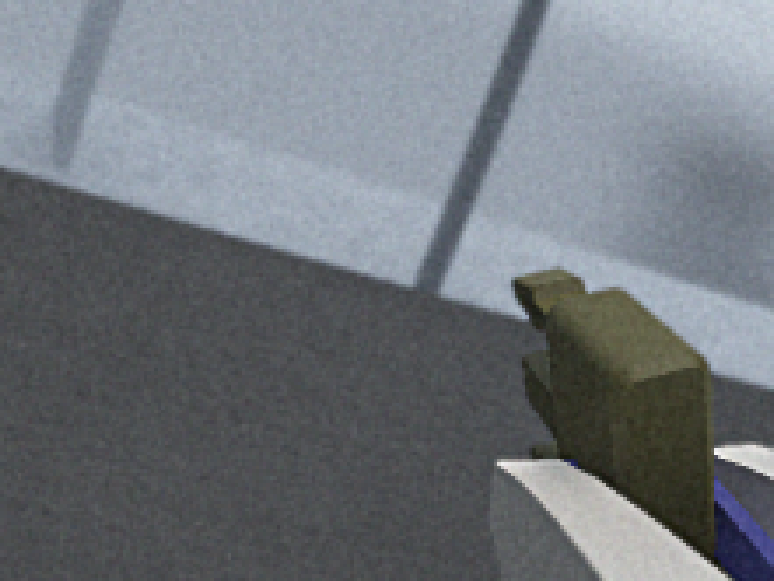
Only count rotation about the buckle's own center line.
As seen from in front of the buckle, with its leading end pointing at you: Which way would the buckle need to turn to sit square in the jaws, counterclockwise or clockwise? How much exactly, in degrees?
Counterclockwise, 11 degrees

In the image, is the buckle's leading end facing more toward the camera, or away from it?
Away

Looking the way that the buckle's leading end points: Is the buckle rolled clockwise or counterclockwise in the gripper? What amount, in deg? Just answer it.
Counterclockwise, 11 degrees

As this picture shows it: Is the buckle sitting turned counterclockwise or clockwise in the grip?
Counterclockwise

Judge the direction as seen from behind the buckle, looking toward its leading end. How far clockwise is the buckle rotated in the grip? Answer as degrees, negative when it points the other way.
-11
